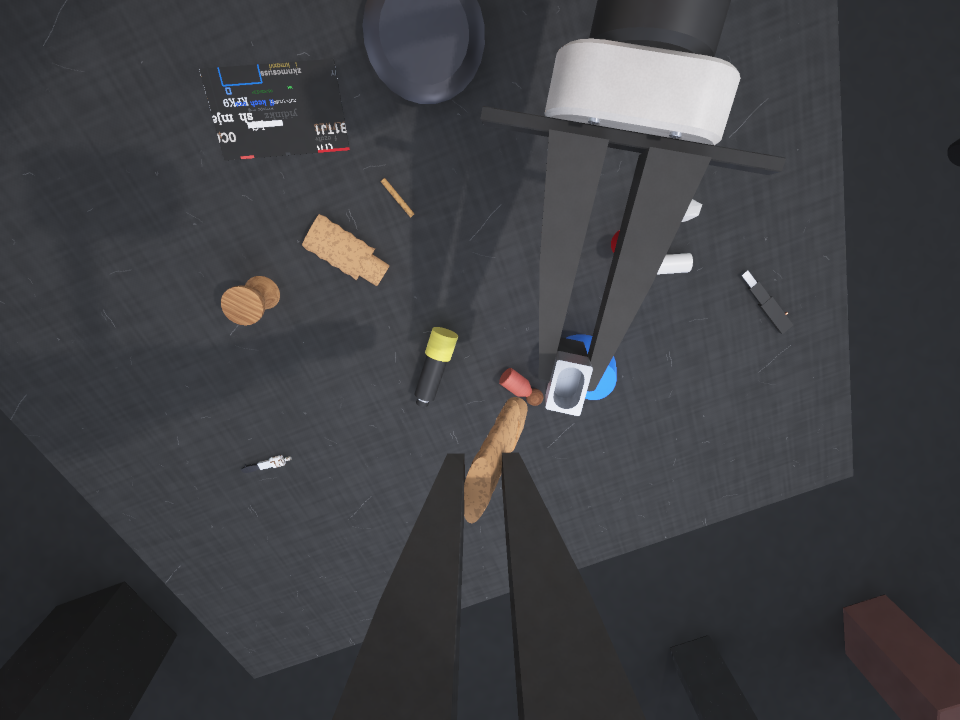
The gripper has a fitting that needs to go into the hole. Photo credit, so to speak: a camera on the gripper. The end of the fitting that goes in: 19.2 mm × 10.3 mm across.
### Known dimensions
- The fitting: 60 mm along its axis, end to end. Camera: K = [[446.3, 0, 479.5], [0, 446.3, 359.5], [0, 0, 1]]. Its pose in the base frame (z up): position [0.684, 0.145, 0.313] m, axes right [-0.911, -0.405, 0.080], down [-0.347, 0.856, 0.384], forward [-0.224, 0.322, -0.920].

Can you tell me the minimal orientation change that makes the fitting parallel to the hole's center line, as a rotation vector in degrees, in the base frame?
[5, -7, -1]
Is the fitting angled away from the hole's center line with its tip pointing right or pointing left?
right
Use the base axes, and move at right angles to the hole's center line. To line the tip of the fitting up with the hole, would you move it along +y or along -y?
-y
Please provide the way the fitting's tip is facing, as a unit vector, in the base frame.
[-0.36, -0.08, -0.93]
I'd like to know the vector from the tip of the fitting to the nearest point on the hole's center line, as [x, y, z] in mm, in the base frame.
[-19.4, -16.3, 4.6]
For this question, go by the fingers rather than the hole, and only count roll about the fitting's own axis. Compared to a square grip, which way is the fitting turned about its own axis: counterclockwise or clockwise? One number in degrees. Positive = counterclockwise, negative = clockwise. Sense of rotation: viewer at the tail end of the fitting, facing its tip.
-11
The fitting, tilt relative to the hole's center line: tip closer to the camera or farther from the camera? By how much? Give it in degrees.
1° closer
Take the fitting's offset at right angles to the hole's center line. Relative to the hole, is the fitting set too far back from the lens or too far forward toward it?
Too far back from the lens, 5.7 mm.
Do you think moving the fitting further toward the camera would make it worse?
No
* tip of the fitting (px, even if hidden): (514, 415)
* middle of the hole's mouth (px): (568, 388)
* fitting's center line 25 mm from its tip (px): (501, 441)
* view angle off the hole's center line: 21°
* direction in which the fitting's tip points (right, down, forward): [0.28, -0.30, 0.91]
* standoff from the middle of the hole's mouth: 20.2 mm
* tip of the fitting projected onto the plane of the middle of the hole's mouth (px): (517, 398)
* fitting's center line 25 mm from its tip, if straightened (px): (511, 440)
